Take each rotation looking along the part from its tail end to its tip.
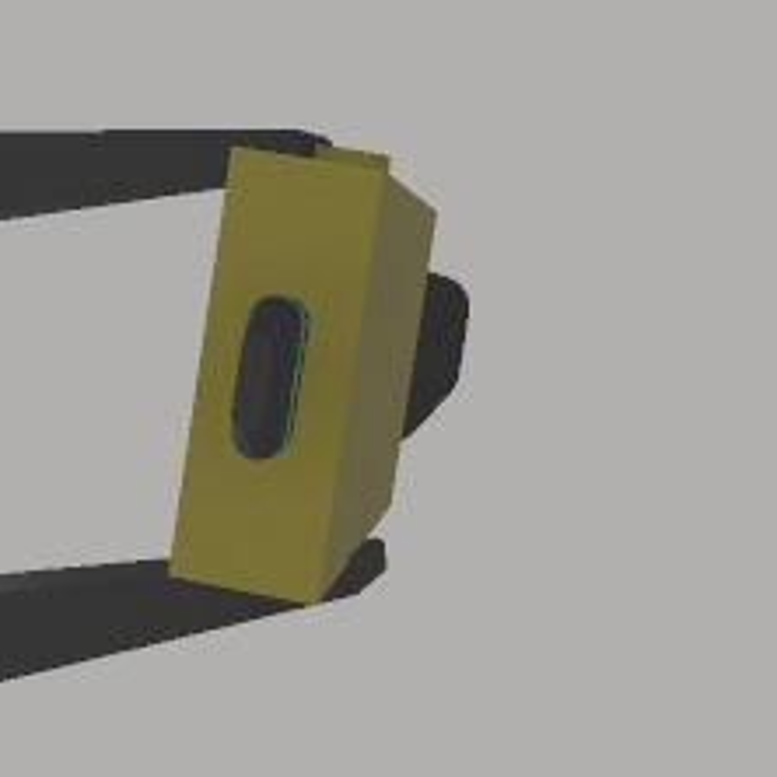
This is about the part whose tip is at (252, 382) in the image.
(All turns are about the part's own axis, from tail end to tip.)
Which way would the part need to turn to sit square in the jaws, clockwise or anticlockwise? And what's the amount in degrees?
16.6 deg clockwise
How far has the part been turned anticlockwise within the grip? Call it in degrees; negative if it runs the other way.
16.6
